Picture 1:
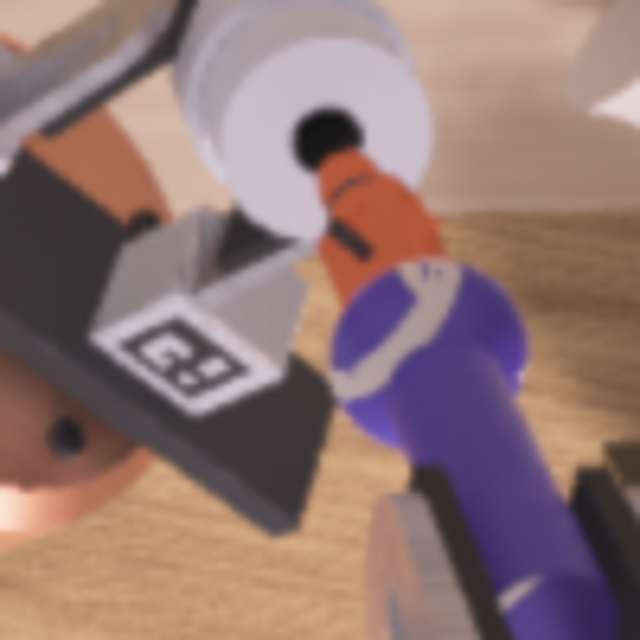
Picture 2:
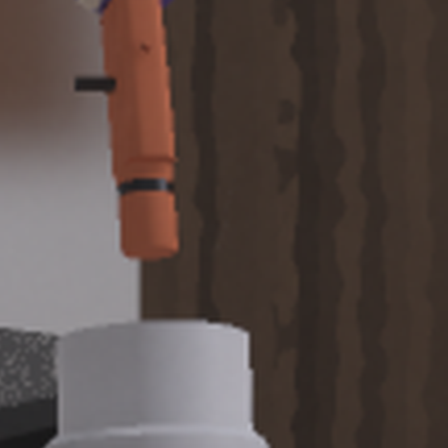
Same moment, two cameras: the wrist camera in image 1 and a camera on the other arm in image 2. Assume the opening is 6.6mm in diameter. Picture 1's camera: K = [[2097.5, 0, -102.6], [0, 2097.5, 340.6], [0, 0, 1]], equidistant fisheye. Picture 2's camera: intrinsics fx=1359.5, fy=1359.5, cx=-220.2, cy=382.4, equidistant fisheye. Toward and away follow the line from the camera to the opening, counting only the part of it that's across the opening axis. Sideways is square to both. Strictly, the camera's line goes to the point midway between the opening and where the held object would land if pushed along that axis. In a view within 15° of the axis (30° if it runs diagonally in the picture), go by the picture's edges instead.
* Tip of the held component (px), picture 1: x=348, y=181
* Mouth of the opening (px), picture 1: x=327, y=141
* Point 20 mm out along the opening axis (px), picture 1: x=375, y=229
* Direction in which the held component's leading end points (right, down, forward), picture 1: [0.01, -0.46, 0.89]
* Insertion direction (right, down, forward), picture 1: [-0.02, -0.46, 0.89]
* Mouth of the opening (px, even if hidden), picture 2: x=152, y=340
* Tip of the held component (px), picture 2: x=149, y=253
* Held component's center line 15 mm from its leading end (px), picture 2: x=139, y=119
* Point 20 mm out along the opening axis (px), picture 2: x=143, y=159
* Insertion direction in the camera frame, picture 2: [-0.01, 0.99, -0.16]
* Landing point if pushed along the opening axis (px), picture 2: x=153, y=340
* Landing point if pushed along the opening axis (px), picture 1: x=326, y=142

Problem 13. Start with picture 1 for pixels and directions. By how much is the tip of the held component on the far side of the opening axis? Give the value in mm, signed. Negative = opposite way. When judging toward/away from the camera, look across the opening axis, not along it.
+0.1

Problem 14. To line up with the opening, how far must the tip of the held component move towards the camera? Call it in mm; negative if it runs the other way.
+0.1
